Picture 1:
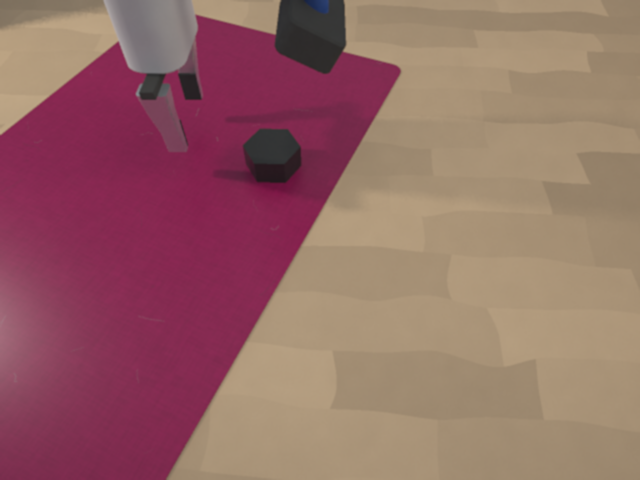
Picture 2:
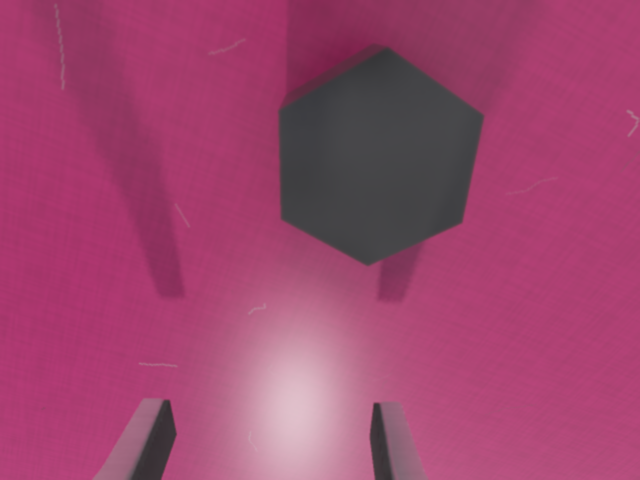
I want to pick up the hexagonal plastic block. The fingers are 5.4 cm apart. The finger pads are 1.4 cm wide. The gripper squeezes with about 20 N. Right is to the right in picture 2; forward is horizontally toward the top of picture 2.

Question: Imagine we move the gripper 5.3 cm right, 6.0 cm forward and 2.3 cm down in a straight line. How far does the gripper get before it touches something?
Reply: About 6.4 cm
